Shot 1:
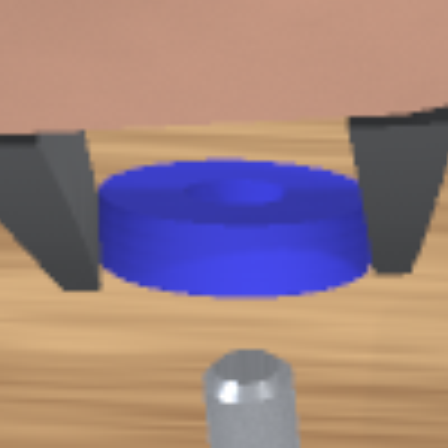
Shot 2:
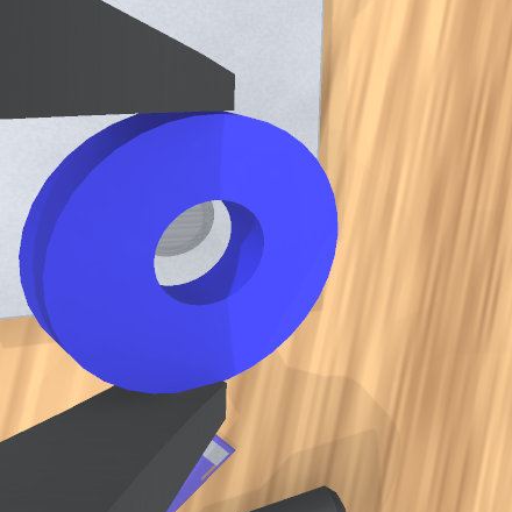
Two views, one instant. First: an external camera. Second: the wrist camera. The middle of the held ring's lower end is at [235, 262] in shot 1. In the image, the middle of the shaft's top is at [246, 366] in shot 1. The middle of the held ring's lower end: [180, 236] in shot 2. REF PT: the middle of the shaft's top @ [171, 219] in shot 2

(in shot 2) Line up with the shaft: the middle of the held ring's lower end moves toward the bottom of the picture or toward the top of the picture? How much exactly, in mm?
0.1 mm down
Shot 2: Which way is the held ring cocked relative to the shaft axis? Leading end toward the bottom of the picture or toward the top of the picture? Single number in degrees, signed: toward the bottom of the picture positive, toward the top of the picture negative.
-5
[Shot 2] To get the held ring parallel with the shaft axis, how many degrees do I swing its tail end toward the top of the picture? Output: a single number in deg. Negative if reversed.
5
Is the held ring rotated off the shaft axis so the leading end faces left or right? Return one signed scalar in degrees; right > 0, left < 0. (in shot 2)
-17
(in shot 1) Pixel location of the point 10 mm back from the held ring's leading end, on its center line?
[235, 197]
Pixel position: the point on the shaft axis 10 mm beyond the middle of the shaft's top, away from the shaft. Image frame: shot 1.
[241, 311]
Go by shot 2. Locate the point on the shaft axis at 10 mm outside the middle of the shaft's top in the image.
[176, 227]
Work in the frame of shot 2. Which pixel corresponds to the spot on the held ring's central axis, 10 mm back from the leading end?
[209, 251]
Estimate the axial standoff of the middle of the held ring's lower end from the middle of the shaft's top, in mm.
18.8
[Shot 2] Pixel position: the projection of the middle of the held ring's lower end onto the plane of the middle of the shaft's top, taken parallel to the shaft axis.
[171, 218]
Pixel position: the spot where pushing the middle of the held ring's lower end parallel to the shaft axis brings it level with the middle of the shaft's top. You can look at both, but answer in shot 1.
[246, 366]
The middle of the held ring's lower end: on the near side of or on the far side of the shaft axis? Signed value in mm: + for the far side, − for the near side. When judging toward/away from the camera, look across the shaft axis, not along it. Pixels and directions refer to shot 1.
0.0
